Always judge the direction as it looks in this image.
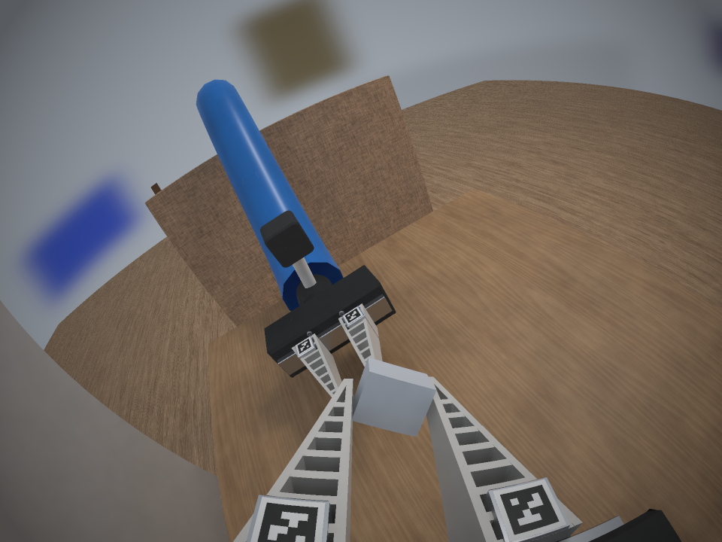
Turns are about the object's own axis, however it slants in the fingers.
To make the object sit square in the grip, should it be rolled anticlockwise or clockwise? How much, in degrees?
18 deg anticlockwise

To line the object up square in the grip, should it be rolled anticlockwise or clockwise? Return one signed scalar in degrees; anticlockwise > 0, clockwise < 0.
18
